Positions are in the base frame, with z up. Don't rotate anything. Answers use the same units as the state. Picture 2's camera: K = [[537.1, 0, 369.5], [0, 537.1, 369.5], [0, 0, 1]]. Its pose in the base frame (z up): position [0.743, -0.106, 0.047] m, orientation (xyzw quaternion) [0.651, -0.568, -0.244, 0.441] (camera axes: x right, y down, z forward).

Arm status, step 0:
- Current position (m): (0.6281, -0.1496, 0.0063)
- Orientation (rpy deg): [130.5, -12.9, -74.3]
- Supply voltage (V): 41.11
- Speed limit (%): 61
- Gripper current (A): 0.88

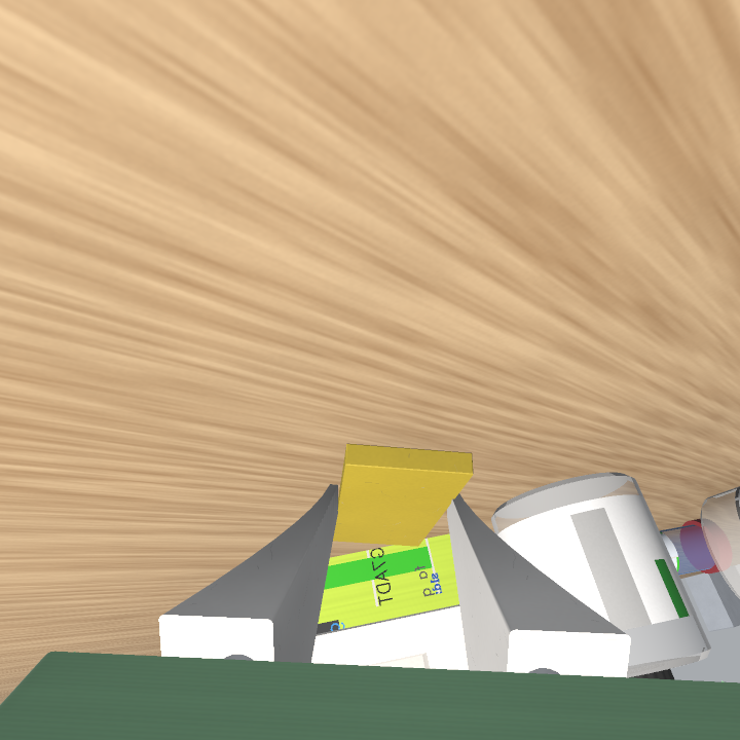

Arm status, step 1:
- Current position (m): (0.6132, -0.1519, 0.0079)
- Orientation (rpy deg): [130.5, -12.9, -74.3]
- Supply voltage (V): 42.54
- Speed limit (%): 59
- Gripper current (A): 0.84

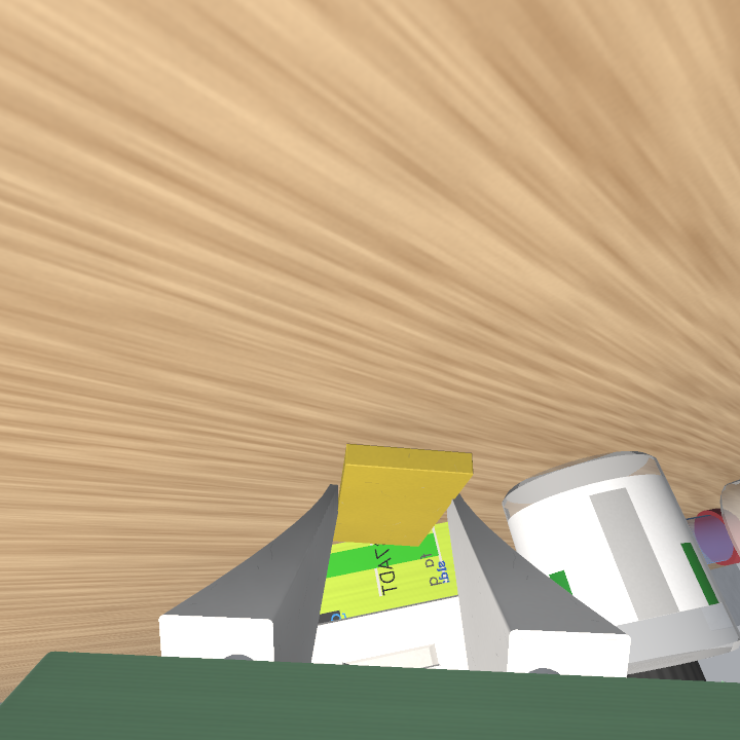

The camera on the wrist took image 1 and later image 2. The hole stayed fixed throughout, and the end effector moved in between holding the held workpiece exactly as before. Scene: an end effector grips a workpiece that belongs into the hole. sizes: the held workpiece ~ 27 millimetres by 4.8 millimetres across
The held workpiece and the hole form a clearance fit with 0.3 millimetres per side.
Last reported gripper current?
0.84 A
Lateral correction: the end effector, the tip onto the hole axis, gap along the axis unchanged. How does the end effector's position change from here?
(-0.0007, 0.0023, 0.0354)
